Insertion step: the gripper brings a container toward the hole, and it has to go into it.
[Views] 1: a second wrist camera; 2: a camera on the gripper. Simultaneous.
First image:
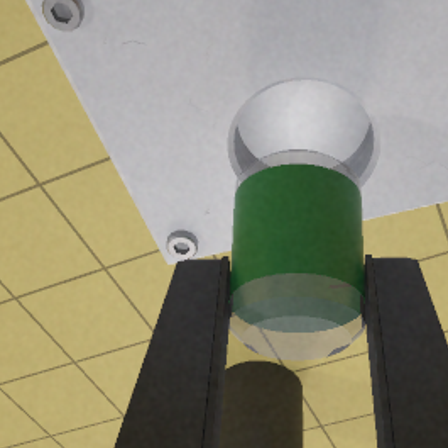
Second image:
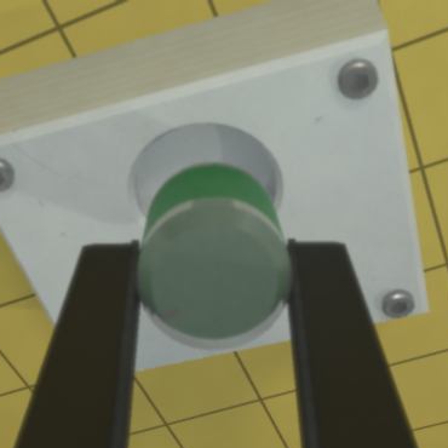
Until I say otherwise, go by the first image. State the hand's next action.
Swing the container's tail end 19.4 deg toward the viewer, pivoting on its leading end. Then slide it straight in.
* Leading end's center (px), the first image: (298, 180)
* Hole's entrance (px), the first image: (303, 148)
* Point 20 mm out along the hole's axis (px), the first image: (305, 223)
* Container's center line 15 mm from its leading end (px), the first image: (297, 262)
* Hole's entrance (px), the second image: (205, 192)
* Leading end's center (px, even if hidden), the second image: (211, 222)
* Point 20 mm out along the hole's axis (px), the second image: (204, 268)
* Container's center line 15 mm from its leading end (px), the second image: (212, 252)
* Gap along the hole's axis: 9 mm
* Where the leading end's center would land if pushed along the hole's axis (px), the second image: (211, 191)
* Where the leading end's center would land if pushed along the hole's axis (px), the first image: (297, 149)
